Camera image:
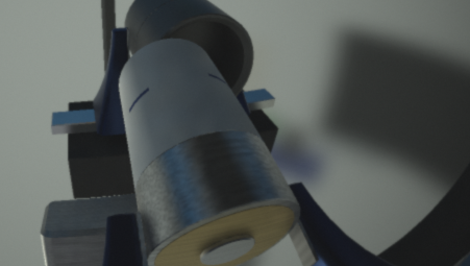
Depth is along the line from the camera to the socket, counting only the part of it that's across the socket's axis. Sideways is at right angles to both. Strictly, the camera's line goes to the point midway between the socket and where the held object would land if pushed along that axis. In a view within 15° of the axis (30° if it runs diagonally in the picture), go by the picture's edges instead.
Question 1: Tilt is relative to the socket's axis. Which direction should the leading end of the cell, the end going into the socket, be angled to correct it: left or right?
left
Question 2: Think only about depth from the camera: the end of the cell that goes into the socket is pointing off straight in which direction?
Toward the camera
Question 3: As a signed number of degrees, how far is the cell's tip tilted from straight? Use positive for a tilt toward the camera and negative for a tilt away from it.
+2°
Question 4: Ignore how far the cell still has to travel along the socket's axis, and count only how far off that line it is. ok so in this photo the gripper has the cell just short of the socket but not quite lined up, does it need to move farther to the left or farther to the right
farther to the right
